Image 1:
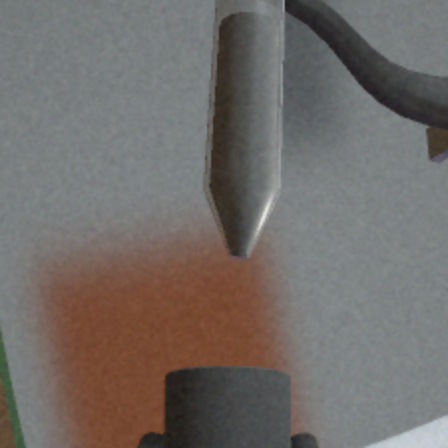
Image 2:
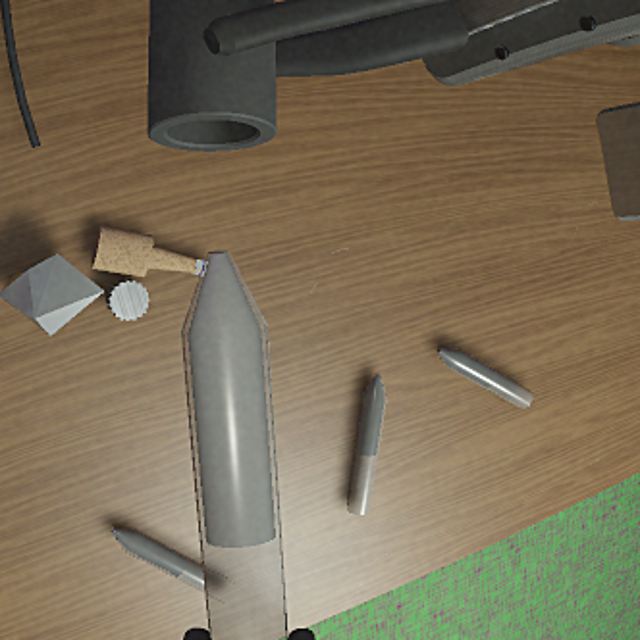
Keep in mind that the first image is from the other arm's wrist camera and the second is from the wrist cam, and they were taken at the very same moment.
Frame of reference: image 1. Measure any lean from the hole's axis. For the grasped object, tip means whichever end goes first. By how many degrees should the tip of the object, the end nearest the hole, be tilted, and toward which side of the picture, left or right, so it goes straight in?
2° to the right
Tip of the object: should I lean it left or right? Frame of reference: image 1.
Right.
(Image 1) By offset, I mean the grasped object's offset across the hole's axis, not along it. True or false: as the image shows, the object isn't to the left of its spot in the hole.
True
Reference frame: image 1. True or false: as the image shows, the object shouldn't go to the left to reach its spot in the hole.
False
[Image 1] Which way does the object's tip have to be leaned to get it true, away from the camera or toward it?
Toward
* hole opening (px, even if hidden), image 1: (227, 375)
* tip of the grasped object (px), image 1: (238, 258)
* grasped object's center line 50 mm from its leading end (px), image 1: (247, 52)
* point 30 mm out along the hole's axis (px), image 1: (229, 235)
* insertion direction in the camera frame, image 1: [0.00, 0.97, -0.22]
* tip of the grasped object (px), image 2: (218, 252)
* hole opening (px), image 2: (212, 134)
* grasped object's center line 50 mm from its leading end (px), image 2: (238, 504)
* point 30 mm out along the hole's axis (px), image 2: (213, 279)
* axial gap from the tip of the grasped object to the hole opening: 25 mm
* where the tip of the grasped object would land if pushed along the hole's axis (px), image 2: (217, 131)
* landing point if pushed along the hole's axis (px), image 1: (238, 375)
